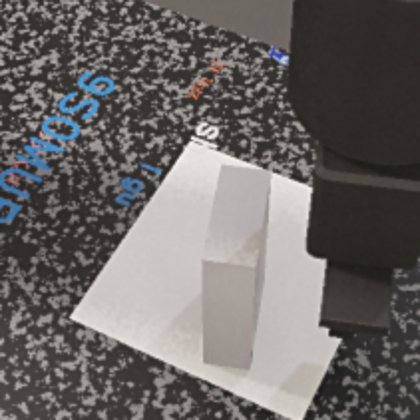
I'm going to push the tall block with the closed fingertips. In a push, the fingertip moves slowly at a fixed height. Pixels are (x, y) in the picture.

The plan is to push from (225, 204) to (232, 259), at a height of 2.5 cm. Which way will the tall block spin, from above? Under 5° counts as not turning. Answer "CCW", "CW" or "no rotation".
no rotation
